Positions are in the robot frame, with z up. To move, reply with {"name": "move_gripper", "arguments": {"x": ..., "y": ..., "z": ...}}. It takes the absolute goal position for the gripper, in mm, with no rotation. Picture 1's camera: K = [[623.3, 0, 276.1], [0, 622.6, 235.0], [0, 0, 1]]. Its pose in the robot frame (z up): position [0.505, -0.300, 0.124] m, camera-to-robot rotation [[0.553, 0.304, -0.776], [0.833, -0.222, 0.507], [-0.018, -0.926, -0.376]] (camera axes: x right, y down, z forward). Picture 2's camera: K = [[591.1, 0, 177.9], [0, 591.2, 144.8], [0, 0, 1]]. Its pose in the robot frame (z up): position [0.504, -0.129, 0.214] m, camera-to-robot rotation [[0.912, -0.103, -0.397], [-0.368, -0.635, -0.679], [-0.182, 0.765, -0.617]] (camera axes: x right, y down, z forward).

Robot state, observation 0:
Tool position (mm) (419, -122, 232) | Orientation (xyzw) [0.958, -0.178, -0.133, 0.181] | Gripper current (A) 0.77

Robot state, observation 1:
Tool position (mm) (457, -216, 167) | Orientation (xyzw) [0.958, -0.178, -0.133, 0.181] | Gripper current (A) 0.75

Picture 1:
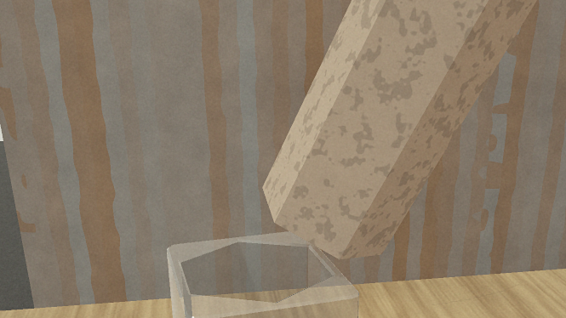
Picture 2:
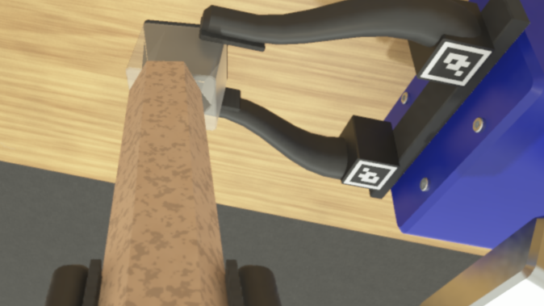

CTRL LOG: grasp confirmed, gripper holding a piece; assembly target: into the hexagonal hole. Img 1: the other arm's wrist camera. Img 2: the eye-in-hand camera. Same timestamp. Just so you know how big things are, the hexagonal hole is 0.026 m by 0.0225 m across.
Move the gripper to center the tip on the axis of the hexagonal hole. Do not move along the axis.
{"name": "move_gripper", "arguments": {"x": 453, "y": -227, "z": 167}}
